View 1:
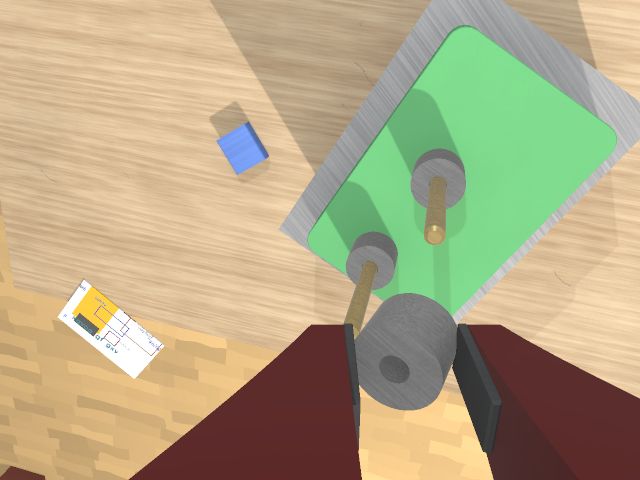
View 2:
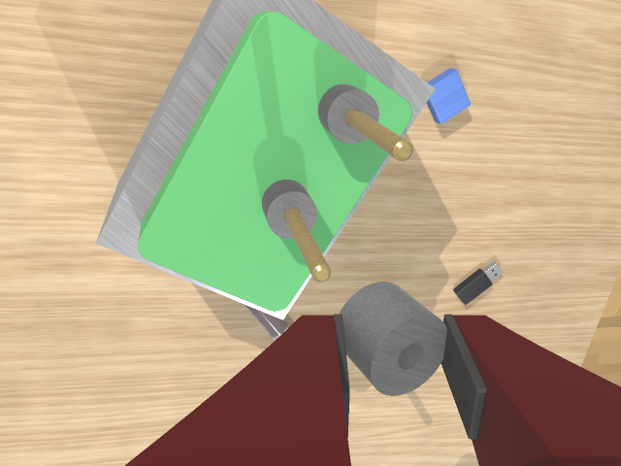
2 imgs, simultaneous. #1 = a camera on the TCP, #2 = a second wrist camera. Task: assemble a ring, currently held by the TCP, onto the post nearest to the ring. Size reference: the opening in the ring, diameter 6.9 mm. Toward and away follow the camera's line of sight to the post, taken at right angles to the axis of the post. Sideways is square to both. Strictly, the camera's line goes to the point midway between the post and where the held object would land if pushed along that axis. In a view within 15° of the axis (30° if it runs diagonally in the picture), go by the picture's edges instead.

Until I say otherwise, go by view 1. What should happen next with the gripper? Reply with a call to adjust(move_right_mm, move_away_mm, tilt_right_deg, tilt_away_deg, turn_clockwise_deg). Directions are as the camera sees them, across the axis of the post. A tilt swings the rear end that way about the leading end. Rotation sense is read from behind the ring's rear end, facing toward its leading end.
adjust(2.8, -8.5, 13, 0, 0)
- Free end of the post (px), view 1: (434, 237)
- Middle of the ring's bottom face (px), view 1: (415, 331)
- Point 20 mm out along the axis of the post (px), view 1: (432, 266)
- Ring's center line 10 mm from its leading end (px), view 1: (402, 354)
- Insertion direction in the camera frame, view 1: [0.22, -0.40, 0.89]
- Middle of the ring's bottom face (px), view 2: (371, 319)
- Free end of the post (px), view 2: (322, 275)
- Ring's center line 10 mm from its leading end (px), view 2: (395, 341)
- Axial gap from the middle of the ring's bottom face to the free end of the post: 3.86 cm
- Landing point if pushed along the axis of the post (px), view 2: (331, 250)
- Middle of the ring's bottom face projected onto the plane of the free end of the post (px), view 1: (422, 261)

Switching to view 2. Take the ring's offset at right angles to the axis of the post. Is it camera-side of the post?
Yes.

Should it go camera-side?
No.
